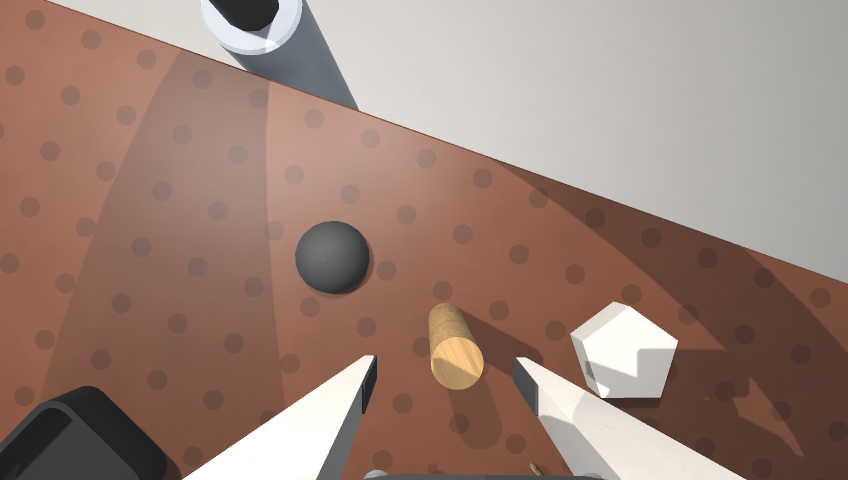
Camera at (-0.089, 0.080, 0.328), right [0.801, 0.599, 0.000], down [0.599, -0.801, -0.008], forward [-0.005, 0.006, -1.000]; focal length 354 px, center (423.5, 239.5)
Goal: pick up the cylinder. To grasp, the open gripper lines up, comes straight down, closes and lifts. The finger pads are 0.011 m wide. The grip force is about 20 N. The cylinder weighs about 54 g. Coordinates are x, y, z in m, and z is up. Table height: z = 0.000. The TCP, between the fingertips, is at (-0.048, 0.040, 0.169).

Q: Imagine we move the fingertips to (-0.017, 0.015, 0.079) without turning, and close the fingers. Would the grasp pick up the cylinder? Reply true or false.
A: false

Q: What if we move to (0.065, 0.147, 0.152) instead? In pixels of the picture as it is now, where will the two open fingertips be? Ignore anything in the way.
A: (692, 319) and (814, 320)

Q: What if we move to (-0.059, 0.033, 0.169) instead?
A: (347, 364) and (482, 366)
